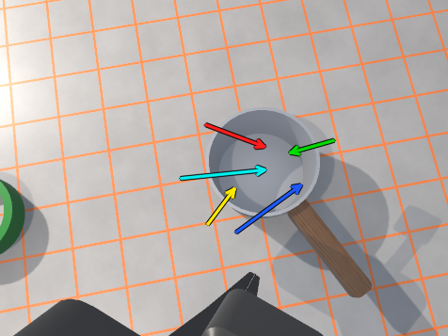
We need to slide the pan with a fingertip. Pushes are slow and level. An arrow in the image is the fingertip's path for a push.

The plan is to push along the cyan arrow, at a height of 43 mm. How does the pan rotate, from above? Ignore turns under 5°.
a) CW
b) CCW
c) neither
c
